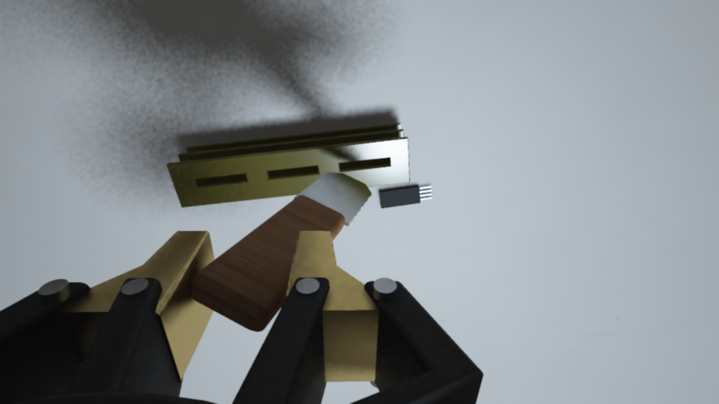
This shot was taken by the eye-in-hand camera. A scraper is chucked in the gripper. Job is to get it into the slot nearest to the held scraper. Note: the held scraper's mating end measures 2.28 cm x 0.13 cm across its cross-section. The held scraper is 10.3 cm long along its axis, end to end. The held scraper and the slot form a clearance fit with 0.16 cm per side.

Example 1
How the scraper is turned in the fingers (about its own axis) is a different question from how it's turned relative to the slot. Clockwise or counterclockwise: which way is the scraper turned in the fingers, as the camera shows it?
clockwise
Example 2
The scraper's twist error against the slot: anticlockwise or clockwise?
The twist error is clockwise.
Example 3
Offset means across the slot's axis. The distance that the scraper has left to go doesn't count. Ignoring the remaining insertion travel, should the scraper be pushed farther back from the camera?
No.
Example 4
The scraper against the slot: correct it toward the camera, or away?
toward the camera
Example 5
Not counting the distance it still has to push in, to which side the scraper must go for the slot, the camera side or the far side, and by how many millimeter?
To the camera side, 1.6 mm.
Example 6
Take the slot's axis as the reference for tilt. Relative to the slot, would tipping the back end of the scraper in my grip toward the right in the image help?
Yes
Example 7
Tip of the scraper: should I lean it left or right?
Left.
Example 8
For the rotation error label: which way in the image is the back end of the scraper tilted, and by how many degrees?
Left, 17°
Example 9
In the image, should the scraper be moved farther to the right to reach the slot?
Yes
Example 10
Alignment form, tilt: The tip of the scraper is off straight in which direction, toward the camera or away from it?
The tip is off straight by 8° away from the camera.
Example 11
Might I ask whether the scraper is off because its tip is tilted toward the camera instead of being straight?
No
